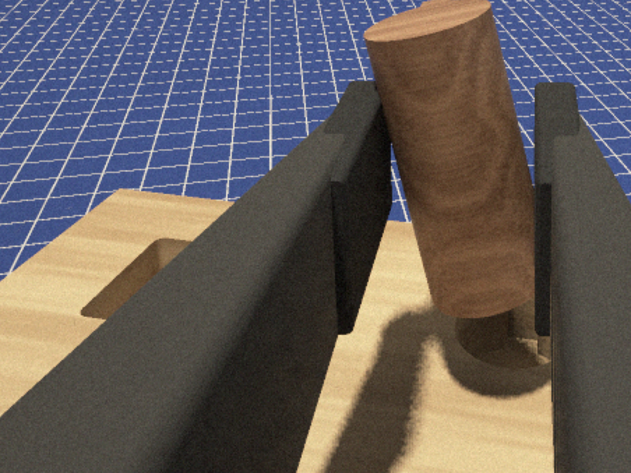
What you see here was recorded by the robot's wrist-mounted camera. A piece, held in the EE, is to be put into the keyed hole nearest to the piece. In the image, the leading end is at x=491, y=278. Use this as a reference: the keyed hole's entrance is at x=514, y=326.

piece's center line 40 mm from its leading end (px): x=429, y=25
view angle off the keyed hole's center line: 53°
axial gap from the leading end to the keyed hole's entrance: 15.6 mm
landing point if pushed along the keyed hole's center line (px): x=488, y=369
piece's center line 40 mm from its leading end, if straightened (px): x=498, y=23
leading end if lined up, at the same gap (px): x=517, y=241
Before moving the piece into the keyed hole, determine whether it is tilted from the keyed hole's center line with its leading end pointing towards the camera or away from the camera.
towards
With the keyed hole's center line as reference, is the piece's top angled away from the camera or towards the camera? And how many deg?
away, 3°
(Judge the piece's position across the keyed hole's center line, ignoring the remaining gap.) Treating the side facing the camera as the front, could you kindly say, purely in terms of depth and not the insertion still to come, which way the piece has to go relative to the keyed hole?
Toward the back
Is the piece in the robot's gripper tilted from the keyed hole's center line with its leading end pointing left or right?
right
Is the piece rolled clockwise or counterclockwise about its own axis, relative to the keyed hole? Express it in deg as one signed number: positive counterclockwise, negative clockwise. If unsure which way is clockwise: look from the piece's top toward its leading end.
8
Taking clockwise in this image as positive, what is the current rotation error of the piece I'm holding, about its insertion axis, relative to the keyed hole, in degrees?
-8°
